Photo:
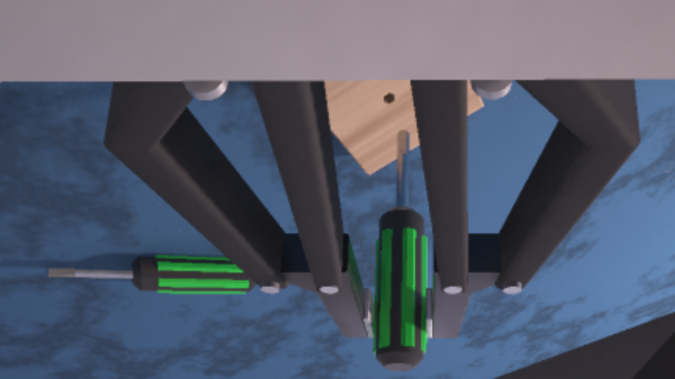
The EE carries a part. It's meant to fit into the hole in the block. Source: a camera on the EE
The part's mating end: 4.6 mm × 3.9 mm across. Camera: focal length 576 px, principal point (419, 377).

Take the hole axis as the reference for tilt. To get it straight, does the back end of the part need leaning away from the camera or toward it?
Toward the camera
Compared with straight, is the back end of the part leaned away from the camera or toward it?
Away from the camera
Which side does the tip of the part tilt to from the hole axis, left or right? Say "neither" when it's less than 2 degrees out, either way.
right
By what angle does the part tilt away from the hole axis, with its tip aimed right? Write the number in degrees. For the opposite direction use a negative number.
20
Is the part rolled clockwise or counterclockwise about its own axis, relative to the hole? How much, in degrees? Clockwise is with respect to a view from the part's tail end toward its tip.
Hard to tell from this view: probably between 43 degrees clockwise and 6 degrees clockwise. A closer look or another angle would help.
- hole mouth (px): (389, 98)
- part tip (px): (403, 133)
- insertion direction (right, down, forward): [-0.30, -0.87, 0.39]
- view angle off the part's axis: 53 degrees
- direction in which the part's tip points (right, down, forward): [0.01, -0.97, 0.24]
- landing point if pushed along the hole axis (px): (390, 100)
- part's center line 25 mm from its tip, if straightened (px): (424, 184)
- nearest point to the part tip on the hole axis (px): (402, 131)
